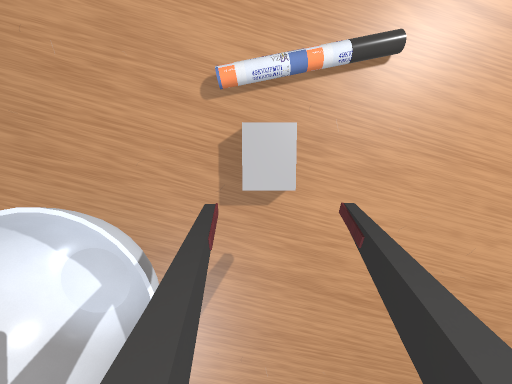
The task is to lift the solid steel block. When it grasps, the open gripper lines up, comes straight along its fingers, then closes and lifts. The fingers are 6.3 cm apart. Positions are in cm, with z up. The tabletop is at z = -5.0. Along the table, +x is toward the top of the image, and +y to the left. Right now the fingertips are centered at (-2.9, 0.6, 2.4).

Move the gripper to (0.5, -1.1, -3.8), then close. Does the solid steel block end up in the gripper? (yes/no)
no
